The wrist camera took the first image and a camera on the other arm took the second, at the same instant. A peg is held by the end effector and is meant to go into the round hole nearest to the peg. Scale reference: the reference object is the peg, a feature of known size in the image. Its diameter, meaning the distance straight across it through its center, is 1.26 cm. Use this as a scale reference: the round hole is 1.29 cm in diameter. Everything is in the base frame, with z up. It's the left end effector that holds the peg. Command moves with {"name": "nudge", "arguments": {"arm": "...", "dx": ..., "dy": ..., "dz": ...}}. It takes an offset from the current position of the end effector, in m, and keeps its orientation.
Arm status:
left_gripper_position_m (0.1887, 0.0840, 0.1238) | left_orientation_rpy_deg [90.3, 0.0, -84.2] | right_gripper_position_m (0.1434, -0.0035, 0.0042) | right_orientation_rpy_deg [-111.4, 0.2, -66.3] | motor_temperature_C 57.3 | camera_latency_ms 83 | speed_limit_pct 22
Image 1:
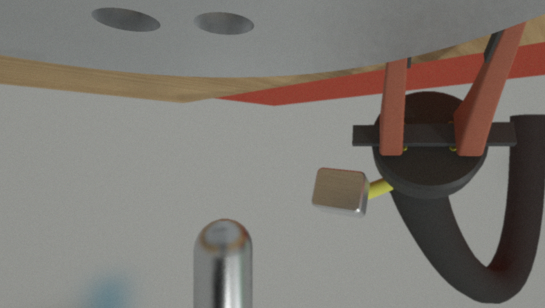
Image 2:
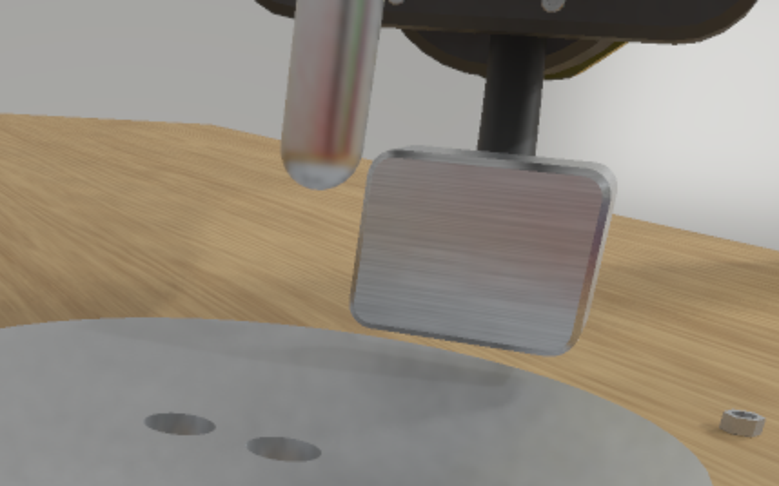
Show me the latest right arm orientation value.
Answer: [-111.4, 0.2, -66.3]

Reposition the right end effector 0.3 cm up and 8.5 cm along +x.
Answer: {"name": "nudge", "arguments": {"arm": "right", "dx": 0.0850, "dy": 0.0000, "dz": 0.0030}}
